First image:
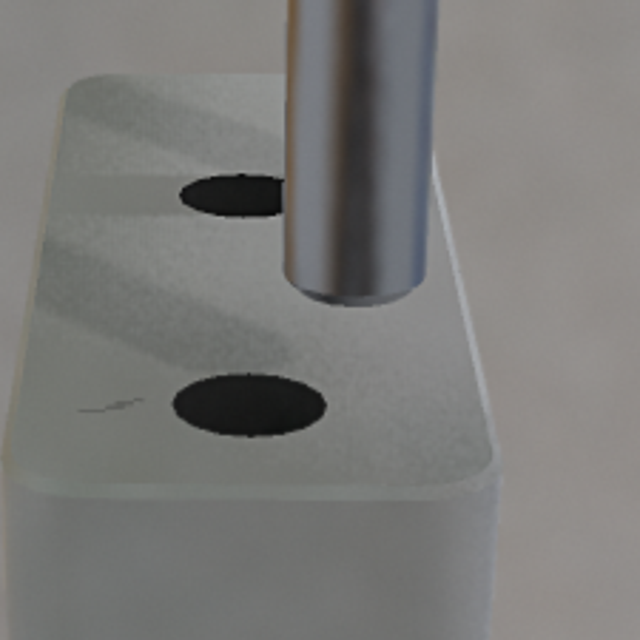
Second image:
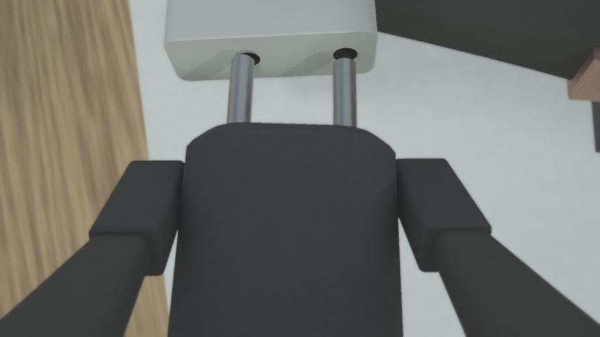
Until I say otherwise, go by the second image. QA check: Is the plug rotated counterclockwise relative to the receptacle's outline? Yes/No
No
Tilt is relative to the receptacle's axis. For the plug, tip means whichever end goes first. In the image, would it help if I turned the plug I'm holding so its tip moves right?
No
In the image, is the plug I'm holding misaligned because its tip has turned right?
Yes
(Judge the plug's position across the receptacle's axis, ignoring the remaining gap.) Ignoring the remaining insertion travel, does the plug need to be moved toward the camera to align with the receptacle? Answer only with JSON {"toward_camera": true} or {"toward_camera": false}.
{"toward_camera": false}
